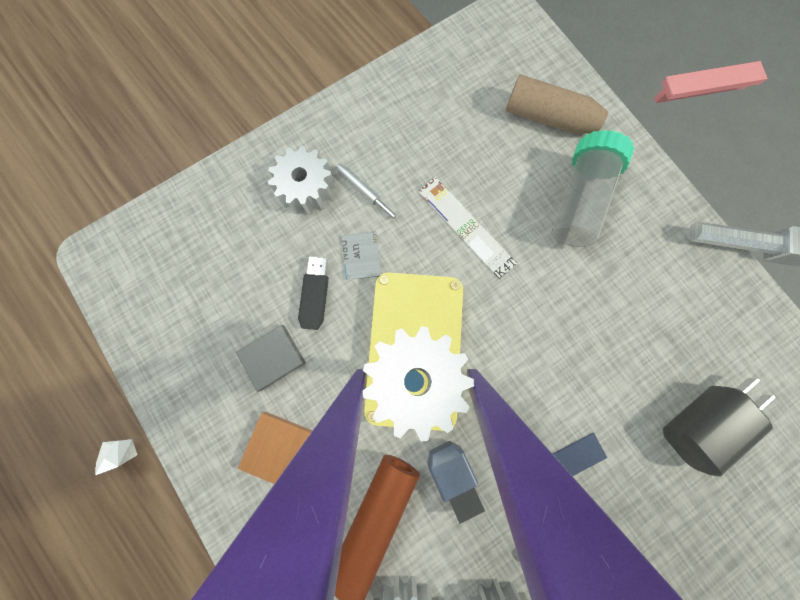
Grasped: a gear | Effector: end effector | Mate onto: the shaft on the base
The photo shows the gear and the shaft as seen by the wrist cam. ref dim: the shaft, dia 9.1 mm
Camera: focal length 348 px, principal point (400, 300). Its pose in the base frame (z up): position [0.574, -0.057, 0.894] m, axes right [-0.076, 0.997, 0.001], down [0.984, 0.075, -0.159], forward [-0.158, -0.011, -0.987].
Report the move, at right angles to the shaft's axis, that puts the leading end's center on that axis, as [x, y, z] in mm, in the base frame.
[0.0, -0.7, 0.0]
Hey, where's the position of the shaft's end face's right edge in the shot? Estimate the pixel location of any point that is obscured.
(424, 381)
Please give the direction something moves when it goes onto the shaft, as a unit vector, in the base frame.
[0.00, 0.00, -1.00]
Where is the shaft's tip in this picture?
(413, 381)
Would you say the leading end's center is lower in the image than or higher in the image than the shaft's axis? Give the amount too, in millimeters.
0 mm
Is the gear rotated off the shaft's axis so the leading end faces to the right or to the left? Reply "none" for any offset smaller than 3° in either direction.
none
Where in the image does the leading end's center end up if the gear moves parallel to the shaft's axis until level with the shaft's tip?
(415, 381)
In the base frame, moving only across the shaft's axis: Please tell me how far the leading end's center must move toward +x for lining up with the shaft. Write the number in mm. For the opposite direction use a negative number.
0
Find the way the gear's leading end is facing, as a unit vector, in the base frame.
[0.08, 0.01, -1.00]
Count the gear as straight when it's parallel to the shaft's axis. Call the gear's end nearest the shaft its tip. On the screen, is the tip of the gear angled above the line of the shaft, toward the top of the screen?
No
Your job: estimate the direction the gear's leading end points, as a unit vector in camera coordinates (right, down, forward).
[0.00, 0.24, 0.97]
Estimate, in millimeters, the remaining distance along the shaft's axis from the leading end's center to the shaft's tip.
Can't tell exactly when looking along the axis: roughly 0 to 8 mm. A side view would help.
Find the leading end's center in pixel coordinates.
(415, 382)
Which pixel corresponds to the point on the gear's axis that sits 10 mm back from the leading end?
(416, 381)
